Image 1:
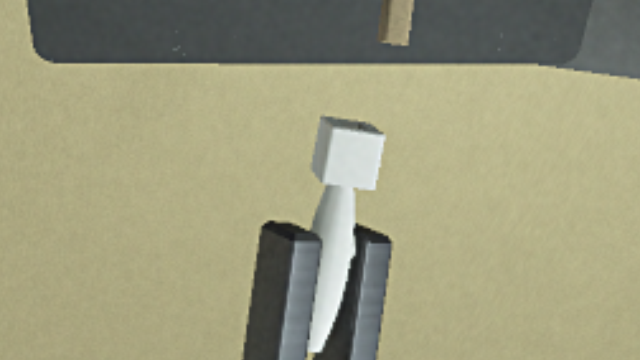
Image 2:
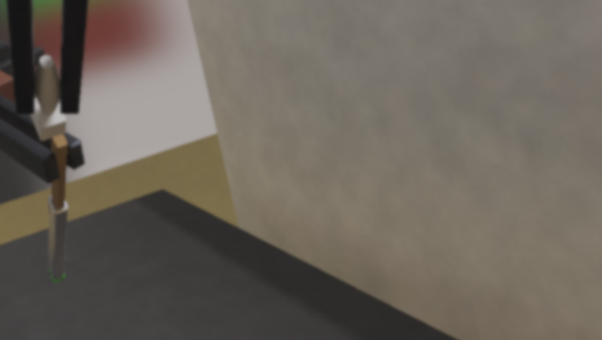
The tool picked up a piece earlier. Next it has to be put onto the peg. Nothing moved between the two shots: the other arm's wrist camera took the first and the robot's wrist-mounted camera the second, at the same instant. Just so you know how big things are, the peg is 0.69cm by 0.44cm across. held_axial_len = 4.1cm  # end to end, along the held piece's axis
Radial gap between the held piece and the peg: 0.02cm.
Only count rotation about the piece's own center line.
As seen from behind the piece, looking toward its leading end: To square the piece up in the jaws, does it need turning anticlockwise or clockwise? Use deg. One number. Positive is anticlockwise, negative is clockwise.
-20

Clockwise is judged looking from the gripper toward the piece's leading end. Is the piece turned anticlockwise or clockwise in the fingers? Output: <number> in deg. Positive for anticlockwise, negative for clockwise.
20

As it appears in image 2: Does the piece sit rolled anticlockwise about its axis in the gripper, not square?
Yes

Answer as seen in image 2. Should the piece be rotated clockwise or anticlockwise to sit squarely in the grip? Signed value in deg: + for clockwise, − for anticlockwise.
20
